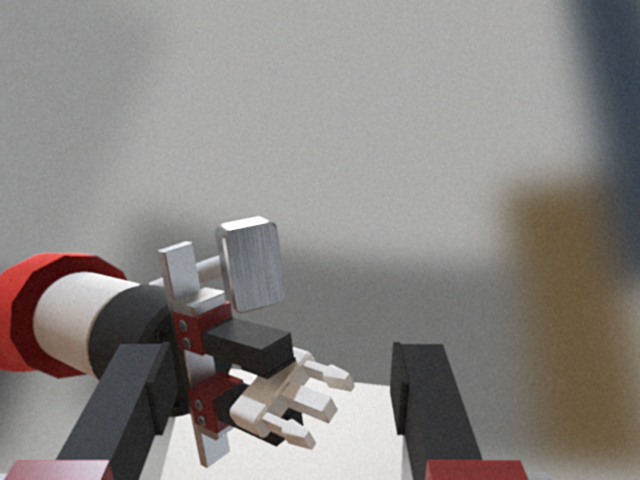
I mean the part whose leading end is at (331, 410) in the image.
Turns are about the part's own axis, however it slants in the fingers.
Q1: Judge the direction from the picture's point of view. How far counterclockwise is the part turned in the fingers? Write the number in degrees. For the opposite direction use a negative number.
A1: +23
